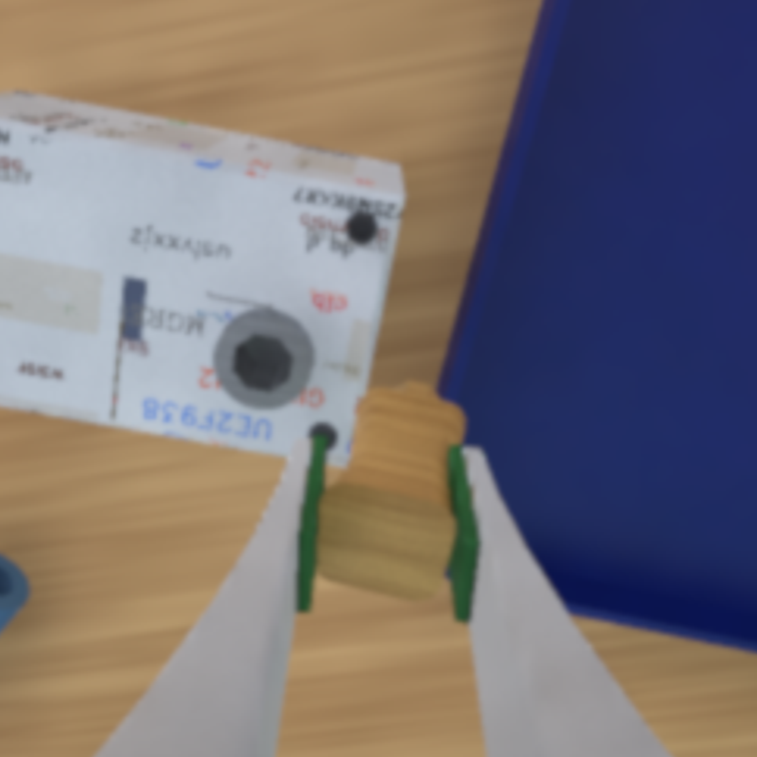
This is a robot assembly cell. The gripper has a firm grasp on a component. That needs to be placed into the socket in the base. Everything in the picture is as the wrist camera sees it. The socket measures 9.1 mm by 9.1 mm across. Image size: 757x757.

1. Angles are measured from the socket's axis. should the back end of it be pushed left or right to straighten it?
right

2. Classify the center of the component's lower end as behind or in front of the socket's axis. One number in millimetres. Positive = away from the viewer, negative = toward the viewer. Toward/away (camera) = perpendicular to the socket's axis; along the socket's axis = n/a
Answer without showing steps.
2.7

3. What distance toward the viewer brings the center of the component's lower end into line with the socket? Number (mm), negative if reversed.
2.7

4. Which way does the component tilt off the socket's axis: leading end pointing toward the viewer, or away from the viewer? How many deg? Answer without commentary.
Toward, 1°

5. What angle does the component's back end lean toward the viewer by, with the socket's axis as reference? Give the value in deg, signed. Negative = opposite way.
-1
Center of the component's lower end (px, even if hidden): (414, 405)
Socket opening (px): (262, 363)
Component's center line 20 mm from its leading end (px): (401, 459)
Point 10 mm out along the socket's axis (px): (253, 385)
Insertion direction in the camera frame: [0.03, -0.37, 0.93]
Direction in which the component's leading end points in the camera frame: [0.15, -0.37, 0.92]
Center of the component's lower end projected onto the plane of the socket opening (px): (414, 399)
